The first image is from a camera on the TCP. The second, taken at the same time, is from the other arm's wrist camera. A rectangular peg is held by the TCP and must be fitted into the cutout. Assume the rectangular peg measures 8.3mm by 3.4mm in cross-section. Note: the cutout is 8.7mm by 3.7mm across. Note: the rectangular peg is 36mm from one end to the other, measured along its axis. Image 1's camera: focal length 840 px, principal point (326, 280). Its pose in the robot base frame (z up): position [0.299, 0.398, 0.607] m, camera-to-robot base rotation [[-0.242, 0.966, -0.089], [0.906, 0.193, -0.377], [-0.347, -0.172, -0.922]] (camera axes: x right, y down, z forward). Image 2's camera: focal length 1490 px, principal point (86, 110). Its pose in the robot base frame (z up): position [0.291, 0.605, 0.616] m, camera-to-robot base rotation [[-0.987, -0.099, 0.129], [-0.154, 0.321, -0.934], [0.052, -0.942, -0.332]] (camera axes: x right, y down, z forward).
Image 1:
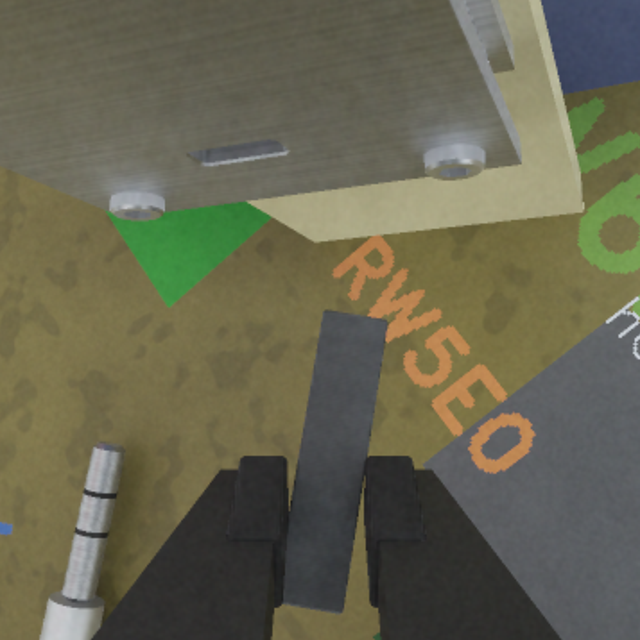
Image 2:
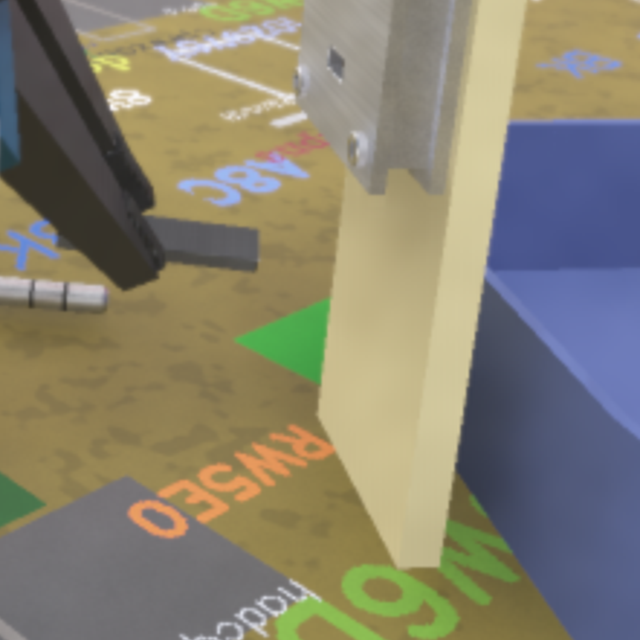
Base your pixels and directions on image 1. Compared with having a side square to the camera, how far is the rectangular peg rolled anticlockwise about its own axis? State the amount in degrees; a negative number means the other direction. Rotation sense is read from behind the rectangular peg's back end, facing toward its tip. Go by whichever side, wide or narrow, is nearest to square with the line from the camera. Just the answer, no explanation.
-1

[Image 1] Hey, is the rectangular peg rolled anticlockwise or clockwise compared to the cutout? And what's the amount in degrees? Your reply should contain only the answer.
20° clockwise

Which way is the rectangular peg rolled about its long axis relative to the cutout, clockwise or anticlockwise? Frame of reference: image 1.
clockwise

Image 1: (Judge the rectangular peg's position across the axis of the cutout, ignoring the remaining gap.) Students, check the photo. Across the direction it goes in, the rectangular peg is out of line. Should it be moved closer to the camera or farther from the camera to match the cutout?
Closer

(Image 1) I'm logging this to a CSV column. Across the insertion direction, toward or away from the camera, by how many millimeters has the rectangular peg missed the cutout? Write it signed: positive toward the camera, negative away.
-32.6

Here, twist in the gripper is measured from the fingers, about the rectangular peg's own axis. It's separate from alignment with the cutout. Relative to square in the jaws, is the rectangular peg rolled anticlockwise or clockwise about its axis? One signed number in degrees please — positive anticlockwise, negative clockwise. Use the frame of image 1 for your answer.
0

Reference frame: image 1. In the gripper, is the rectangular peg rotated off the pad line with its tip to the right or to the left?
right

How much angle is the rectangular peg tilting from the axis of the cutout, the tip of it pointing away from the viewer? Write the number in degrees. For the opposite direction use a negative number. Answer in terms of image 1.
-1

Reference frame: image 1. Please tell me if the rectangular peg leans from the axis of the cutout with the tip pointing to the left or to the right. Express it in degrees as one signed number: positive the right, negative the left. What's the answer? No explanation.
11

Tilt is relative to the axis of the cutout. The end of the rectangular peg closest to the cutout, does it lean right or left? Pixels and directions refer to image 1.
It leans right.
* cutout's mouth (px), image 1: (237, 153)
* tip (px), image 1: (355, 316)
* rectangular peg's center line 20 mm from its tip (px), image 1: (329, 475)
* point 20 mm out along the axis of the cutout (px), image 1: (238, 373)
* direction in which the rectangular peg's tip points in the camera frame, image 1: [0.17, -0.97, 0.18]
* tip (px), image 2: (257, 250)
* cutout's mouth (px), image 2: (335, 63)
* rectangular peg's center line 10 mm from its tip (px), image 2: (201, 243)
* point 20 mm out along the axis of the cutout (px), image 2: (220, 62)
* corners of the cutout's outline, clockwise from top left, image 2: (329, 45), (344, 61), (341, 82), (327, 66)
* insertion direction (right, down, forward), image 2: [0.99, 0.00, 0.14]
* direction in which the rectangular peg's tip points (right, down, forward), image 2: [0.99, 0.12, -0.01]
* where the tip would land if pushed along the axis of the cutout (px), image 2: (313, 250)
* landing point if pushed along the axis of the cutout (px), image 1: (353, 238)

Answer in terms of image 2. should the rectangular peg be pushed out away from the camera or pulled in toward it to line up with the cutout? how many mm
pulled in toward the camera, 13.3 mm
